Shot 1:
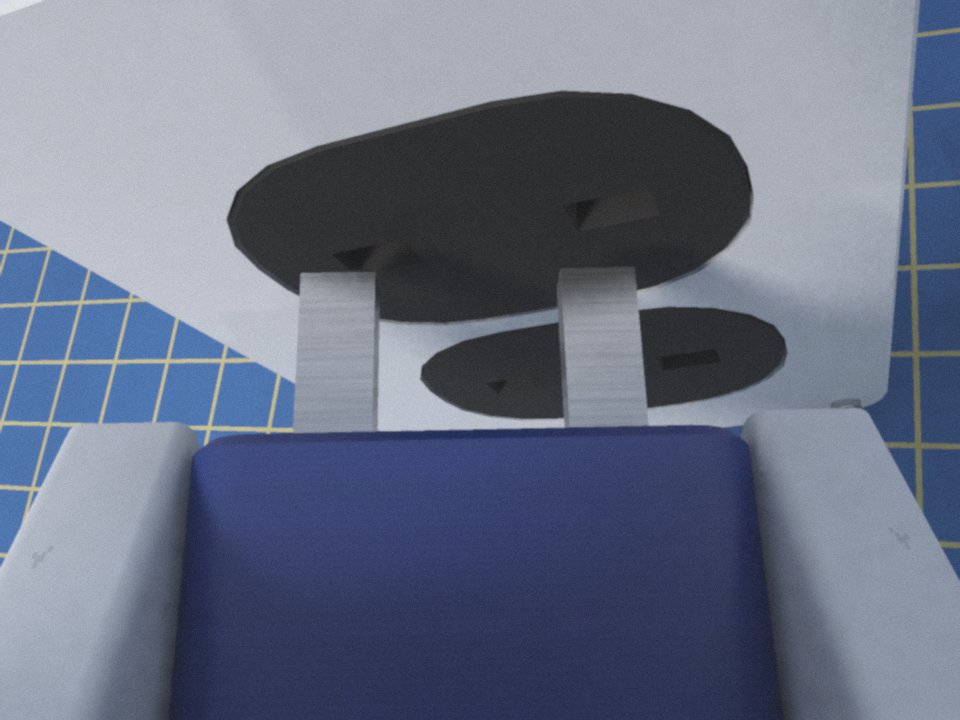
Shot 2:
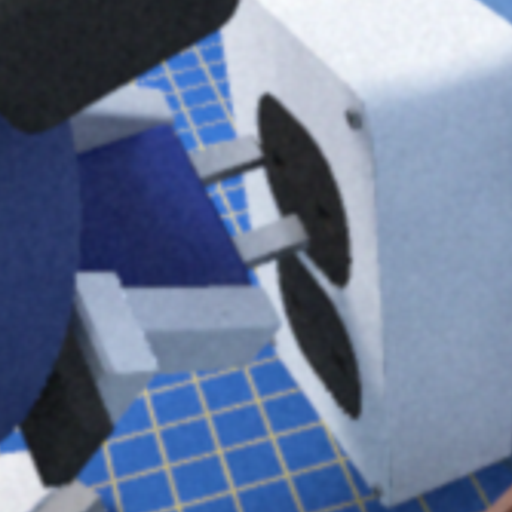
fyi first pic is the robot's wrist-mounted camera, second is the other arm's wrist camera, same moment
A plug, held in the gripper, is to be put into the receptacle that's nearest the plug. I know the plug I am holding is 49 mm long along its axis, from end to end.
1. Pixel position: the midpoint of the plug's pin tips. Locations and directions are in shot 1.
(468, 274)
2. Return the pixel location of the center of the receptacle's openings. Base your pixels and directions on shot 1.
(490, 235)
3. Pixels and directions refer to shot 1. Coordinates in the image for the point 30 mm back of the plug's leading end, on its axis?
(475, 632)
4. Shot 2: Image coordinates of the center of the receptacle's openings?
(301, 191)
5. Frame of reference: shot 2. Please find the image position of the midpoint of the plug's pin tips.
(280, 189)
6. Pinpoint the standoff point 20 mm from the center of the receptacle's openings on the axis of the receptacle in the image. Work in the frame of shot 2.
(213, 222)
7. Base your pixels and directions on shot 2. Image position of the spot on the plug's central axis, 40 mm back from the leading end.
(99, 254)
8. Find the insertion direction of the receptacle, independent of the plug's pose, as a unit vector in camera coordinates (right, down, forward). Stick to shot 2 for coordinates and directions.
[0.91, -0.36, 0.21]
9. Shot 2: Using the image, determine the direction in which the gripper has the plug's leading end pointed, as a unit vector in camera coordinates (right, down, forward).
[0.91, -0.36, 0.21]
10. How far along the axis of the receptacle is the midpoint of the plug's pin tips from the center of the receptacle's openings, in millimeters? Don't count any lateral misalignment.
4 mm
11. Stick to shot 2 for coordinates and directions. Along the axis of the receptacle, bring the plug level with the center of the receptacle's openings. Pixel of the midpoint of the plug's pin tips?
(297, 183)
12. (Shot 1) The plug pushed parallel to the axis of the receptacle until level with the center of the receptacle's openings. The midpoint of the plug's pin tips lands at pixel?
(467, 235)
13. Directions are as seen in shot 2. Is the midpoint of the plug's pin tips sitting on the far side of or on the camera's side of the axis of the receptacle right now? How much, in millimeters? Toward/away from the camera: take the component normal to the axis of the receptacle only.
far side, 1 mm
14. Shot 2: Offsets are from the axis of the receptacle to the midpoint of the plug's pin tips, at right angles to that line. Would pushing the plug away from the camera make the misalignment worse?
Yes
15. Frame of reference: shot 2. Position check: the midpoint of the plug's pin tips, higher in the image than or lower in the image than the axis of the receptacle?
higher
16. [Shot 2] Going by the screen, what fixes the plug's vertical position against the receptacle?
Bring it lower
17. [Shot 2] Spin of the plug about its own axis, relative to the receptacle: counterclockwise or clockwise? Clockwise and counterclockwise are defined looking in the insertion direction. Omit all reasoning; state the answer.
clockwise
